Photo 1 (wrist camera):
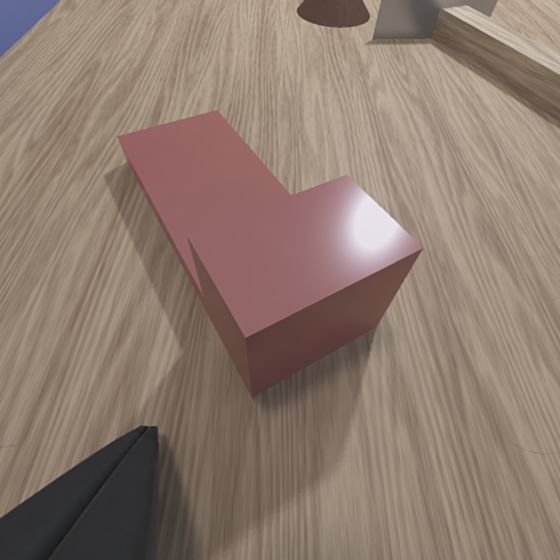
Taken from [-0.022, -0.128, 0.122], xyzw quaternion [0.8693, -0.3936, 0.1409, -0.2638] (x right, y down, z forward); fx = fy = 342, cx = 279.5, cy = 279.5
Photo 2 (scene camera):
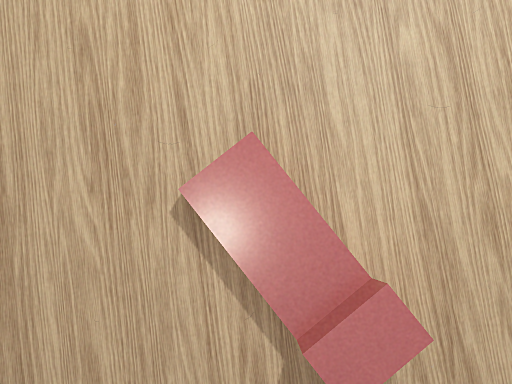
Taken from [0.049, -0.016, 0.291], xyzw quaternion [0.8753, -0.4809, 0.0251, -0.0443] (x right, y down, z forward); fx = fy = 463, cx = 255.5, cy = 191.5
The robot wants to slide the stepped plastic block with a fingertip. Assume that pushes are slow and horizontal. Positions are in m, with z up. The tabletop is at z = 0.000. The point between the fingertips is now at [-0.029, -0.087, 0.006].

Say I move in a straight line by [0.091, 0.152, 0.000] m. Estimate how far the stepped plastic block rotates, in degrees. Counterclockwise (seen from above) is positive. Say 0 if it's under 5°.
0

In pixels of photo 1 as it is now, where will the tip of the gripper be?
[115, 124]
